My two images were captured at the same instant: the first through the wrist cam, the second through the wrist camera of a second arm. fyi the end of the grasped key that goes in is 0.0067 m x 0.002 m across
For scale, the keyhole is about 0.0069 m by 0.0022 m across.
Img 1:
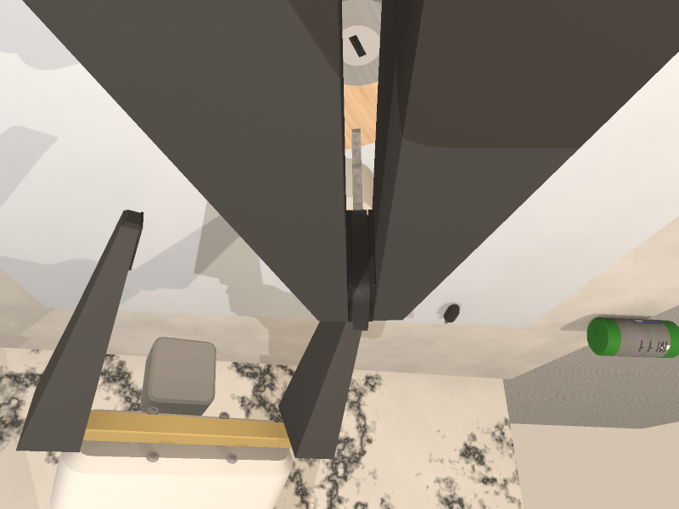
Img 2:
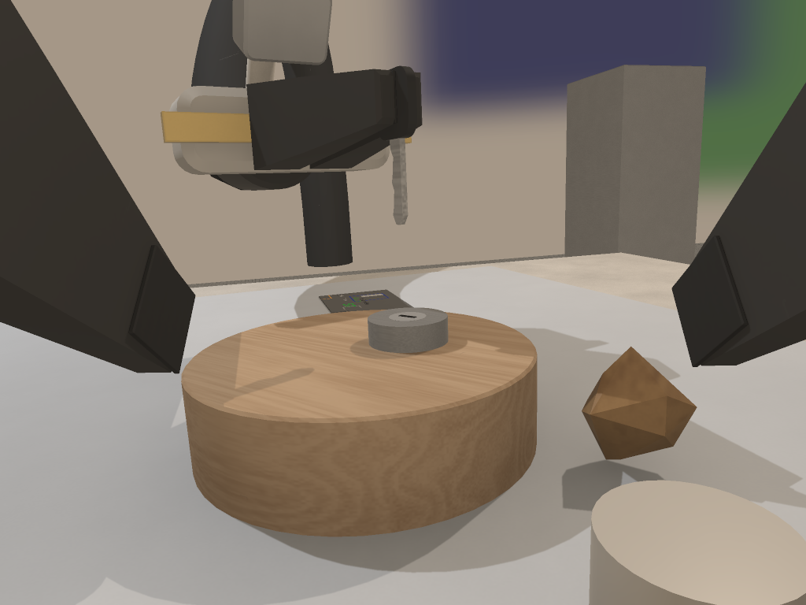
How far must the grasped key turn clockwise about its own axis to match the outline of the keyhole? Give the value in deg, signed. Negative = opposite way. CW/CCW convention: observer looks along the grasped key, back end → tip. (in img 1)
-25
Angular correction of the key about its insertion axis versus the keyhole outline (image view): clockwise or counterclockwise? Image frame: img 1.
counterclockwise
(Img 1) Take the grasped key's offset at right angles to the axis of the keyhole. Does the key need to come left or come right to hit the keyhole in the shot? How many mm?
Right, 1.0 mm
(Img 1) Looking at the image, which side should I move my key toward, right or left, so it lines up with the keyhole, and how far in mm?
Right, 1.0 mm
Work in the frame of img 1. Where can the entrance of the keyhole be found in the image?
[357, 46]
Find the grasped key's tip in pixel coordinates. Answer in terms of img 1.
[355, 131]
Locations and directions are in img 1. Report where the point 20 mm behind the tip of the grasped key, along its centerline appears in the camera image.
[357, 200]
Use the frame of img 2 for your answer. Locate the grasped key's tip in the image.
[400, 224]
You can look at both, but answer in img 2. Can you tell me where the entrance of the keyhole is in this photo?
[407, 316]
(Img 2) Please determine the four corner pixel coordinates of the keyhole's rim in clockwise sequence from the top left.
[397, 316], [401, 314], [417, 316], [414, 318]
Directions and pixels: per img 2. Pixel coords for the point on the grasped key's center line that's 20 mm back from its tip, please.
[397, 162]
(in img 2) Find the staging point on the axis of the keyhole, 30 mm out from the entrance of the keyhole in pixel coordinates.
[403, 227]
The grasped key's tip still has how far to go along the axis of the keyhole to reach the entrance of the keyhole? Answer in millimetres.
31.2 mm
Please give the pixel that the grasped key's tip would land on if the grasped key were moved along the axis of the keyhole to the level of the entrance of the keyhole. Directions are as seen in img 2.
[404, 316]
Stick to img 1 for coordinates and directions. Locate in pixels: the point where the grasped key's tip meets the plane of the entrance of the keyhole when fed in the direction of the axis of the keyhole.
[354, 45]
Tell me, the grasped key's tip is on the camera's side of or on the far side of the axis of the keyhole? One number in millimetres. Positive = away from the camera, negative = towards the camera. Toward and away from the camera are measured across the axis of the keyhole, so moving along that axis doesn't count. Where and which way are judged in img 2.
-0.1
